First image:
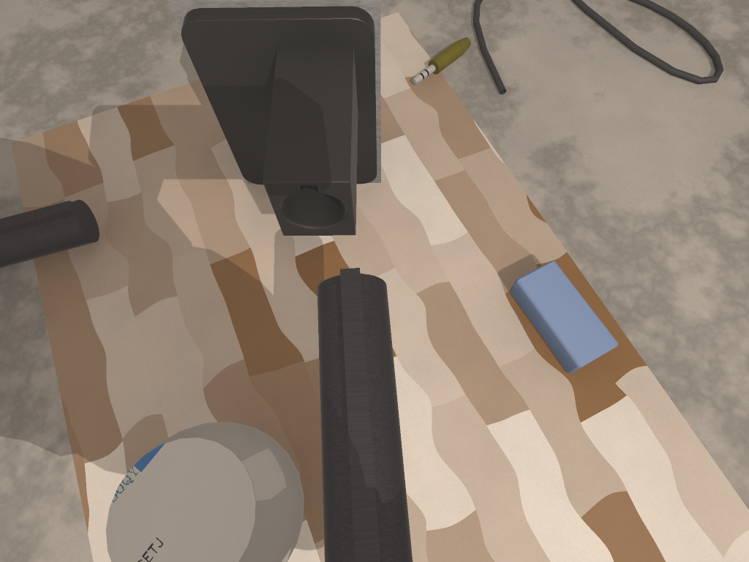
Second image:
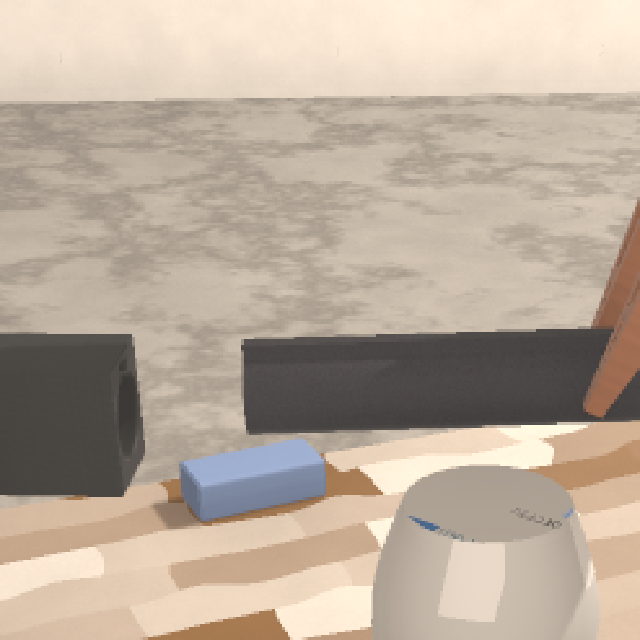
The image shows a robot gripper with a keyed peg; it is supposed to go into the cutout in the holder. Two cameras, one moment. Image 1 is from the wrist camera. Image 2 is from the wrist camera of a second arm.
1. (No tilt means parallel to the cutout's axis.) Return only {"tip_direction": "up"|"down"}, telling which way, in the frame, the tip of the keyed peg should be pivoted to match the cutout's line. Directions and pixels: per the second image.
{"tip_direction": "up"}
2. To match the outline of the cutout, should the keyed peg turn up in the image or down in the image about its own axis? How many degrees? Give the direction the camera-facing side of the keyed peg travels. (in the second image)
Down, 0.8 deg
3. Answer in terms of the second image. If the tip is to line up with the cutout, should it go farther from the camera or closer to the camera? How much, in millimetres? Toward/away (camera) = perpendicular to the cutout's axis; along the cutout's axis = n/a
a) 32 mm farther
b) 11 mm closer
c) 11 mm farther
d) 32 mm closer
b
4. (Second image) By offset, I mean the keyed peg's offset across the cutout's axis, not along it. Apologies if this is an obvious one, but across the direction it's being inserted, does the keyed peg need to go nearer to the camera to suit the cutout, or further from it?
nearer
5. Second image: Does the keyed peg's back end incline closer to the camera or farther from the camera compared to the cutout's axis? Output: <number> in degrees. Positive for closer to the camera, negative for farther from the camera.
-3.5
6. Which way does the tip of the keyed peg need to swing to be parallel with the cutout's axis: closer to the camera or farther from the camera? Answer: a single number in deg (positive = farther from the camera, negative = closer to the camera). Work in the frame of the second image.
3.5
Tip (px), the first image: [352, 288]
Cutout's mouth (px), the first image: [313, 211]
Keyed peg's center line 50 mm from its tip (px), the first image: [364, 489]
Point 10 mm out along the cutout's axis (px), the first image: [311, 241]
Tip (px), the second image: [246, 394]
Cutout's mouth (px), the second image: [128, 415]
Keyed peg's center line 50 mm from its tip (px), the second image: [462, 386]
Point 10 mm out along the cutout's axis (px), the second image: [173, 416]
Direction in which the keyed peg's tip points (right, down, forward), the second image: [-1.00, 0.04, -0.04]
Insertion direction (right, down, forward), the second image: [-1.00, -0.02, 0.01]
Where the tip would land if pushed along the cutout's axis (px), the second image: [139, 392]
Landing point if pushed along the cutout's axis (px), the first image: [353, 210]
